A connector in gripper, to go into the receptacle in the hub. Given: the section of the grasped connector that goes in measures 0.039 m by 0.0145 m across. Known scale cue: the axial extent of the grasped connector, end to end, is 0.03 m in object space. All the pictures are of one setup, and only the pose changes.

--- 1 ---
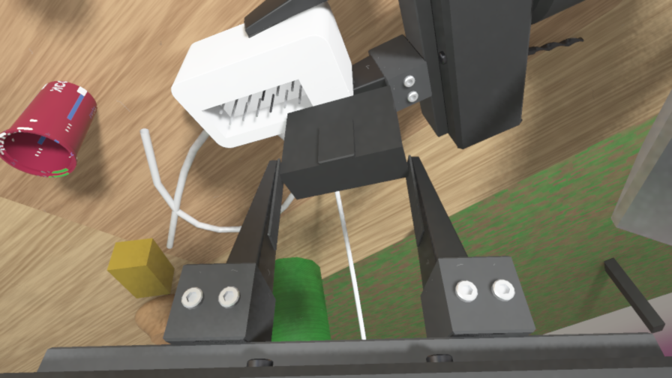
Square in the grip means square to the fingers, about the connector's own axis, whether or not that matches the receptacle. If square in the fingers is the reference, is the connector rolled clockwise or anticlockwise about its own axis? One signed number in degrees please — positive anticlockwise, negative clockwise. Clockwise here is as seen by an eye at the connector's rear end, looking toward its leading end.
17

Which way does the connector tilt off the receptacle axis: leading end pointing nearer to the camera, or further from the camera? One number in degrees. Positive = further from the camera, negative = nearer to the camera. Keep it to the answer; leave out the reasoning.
0

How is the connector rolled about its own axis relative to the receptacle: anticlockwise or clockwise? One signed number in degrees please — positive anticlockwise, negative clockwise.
-2

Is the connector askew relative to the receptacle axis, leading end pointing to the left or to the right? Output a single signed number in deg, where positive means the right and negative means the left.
0

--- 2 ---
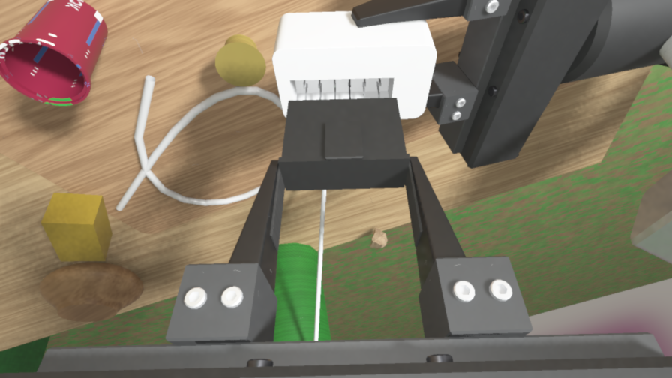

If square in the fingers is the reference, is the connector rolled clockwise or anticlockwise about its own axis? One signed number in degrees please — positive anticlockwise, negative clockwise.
0

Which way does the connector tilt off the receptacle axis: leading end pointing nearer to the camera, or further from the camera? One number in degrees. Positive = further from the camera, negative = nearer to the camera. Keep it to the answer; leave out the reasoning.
0

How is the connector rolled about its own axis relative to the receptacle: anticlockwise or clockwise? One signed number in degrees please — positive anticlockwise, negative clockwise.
0

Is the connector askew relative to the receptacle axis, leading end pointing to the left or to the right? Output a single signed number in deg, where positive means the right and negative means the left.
0

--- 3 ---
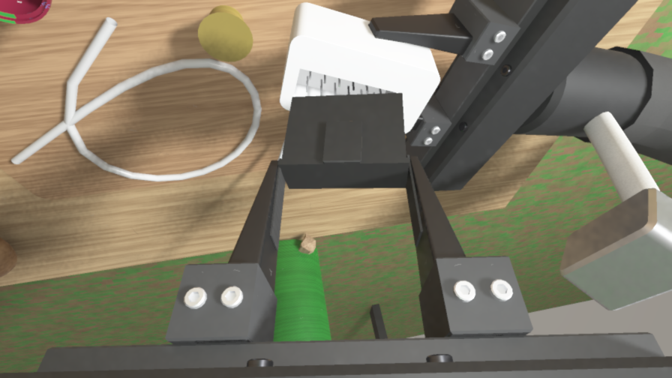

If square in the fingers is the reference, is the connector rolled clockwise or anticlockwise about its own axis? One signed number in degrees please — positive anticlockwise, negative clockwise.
4

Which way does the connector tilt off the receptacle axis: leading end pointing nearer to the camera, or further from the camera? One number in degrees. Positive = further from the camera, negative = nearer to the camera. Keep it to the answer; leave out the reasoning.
-7

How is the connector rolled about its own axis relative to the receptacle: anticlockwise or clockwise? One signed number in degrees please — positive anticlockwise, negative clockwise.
22

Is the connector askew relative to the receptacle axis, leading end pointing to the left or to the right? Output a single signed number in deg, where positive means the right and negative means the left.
4

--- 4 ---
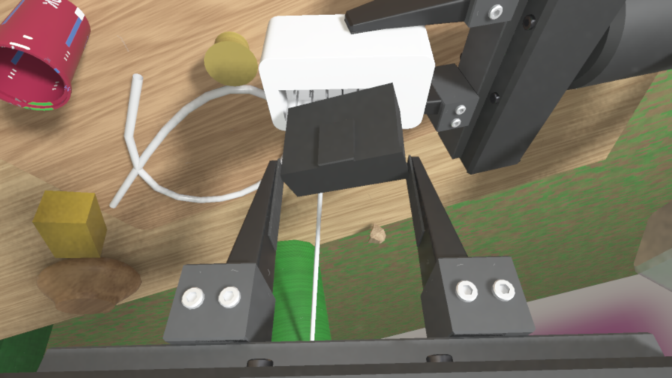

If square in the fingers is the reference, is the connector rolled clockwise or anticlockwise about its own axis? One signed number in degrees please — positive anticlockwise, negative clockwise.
17

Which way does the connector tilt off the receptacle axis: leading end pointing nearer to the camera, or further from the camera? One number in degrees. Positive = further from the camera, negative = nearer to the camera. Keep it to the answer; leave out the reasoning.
-3

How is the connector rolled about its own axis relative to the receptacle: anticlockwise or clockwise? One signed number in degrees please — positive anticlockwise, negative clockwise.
17

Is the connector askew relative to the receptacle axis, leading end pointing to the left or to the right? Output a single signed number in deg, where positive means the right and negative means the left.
1

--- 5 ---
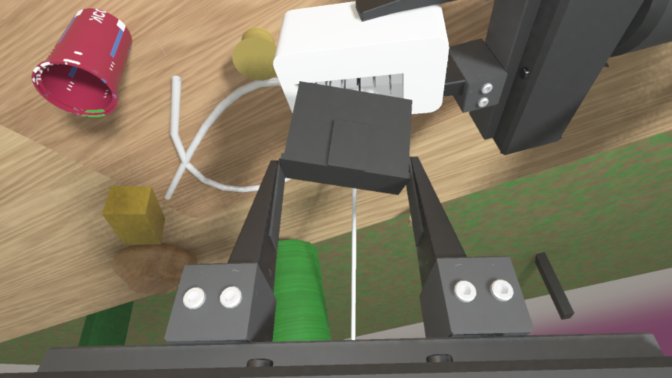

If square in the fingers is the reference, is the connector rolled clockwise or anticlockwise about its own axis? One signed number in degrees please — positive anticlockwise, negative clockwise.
-7

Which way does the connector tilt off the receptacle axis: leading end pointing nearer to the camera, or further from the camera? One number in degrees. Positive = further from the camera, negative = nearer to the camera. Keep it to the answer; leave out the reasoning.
-9

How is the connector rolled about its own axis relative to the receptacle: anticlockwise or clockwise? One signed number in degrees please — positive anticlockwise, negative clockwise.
-16

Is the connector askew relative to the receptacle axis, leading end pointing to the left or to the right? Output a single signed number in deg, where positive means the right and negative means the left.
5

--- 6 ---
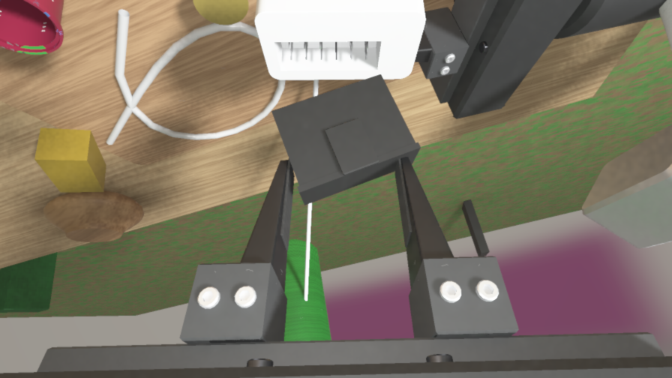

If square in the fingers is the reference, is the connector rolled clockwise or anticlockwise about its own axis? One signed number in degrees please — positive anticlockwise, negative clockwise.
-1

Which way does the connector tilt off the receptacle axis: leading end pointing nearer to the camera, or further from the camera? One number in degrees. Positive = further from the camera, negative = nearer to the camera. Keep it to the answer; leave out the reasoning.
-3

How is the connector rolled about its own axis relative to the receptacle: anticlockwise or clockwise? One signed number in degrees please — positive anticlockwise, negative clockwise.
1

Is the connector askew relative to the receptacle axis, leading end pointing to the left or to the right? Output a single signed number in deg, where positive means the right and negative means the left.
-21

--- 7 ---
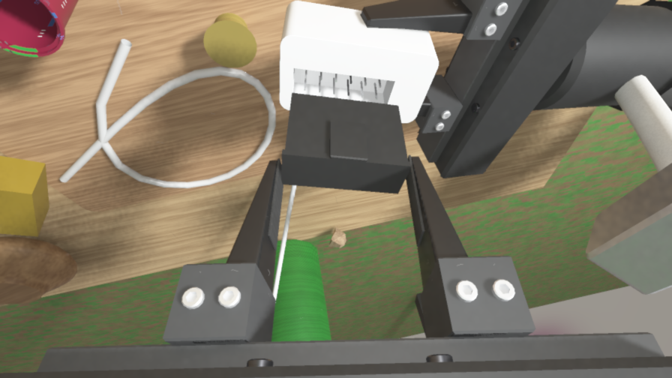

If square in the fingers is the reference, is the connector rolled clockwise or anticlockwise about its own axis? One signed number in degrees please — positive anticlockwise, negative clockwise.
-10

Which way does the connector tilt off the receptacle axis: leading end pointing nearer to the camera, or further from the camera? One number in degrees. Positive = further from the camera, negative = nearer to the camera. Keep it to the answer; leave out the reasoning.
0

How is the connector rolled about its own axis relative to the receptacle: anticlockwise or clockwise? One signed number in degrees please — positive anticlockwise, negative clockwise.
0

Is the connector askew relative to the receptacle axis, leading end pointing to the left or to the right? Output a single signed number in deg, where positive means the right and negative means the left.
0

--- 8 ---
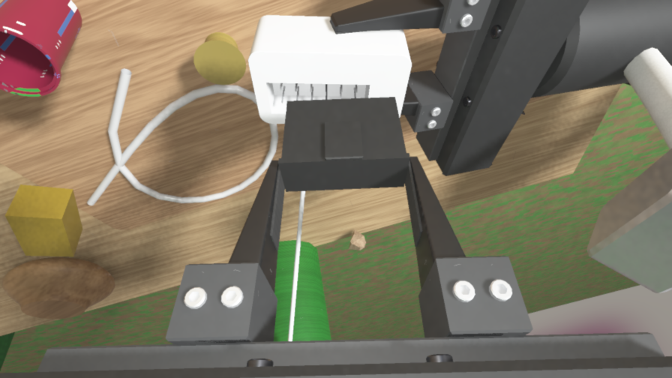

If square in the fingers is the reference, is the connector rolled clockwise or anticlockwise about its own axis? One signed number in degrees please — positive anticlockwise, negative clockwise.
0

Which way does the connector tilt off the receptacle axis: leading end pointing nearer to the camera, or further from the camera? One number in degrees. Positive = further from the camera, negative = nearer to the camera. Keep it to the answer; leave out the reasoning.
0

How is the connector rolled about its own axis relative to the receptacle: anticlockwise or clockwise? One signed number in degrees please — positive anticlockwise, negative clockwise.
3

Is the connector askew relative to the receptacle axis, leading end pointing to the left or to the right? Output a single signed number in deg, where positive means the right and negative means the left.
-1
